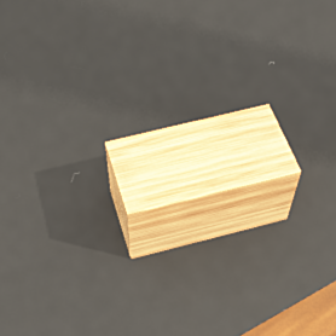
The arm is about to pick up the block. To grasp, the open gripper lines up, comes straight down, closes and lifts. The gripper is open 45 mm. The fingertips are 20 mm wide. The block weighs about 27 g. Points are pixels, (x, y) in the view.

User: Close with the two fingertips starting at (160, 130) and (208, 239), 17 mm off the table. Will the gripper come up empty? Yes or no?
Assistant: No
